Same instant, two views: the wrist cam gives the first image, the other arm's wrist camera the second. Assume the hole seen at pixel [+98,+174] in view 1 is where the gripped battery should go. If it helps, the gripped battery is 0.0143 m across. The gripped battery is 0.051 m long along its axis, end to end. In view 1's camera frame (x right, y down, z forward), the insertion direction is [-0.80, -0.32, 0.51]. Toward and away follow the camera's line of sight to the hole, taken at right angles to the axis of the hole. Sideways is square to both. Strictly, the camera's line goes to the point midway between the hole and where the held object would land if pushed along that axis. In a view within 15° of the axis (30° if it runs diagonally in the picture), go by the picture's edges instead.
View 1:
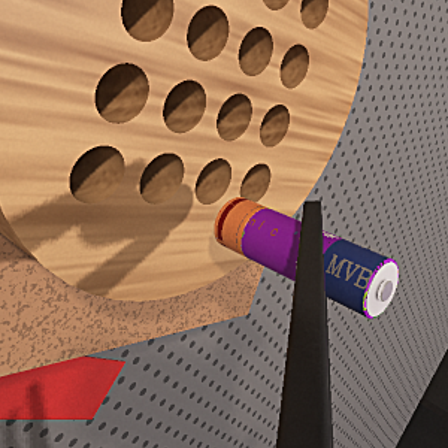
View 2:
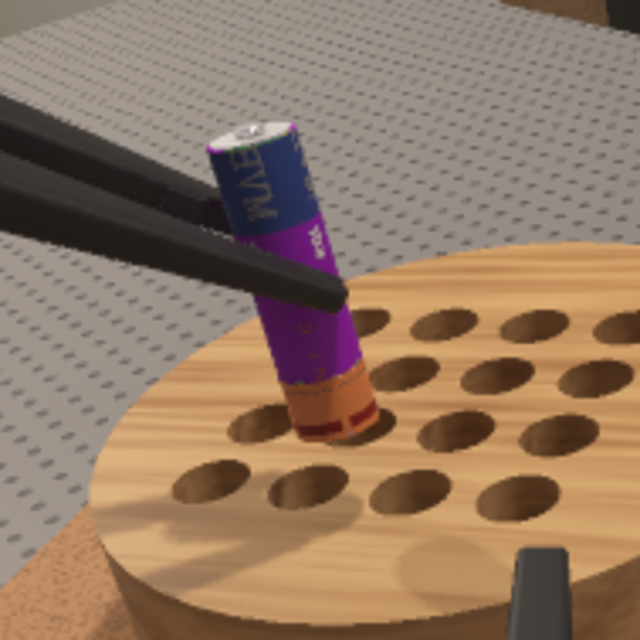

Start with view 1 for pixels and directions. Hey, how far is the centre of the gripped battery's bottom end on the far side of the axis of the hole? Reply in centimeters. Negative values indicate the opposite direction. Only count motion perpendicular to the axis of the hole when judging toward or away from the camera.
+3.41

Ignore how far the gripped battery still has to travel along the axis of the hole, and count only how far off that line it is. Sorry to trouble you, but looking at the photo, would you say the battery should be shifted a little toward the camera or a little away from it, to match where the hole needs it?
toward

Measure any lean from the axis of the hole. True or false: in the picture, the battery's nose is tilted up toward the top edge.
False

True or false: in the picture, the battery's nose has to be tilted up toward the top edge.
True

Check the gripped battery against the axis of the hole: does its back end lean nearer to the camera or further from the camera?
Nearer

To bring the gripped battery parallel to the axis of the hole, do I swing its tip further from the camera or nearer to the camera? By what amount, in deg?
6.1° nearer

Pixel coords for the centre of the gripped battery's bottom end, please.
(232,221)

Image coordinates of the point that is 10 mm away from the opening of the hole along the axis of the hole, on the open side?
(123,189)

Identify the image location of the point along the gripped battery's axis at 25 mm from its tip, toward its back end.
(300,251)

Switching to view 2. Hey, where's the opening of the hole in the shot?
(210,481)

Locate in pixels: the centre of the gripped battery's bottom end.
(338,425)

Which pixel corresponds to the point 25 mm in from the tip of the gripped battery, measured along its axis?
(296,286)

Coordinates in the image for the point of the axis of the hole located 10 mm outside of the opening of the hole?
(195,434)

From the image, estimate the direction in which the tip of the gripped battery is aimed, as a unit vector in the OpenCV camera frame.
[0.20, 0.88, 0.42]

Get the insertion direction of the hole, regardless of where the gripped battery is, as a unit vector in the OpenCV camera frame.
[0.16, 0.84, 0.52]

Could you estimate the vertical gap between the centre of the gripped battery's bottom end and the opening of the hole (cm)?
1.67

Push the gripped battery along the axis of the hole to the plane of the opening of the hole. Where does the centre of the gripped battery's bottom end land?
(361,508)

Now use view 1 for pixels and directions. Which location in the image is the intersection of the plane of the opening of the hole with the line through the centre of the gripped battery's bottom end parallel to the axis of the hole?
(192,199)
